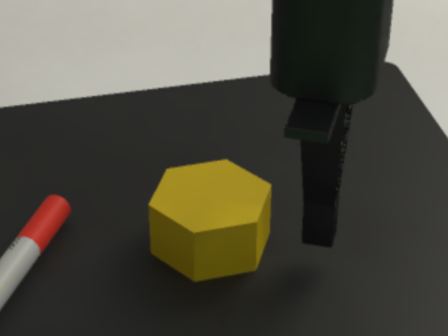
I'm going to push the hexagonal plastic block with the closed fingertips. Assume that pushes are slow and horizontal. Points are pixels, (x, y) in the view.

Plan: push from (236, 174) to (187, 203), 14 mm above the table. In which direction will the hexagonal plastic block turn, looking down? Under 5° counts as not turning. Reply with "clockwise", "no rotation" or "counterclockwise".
counterclockwise
